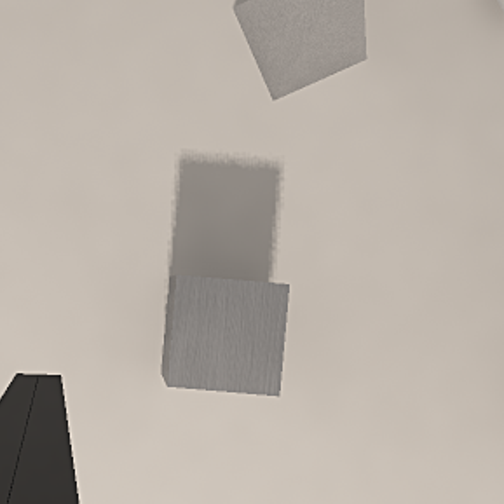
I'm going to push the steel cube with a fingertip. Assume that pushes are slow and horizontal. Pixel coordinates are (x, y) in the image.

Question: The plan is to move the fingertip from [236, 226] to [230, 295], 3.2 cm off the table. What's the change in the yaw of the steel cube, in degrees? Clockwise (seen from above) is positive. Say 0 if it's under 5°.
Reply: 0
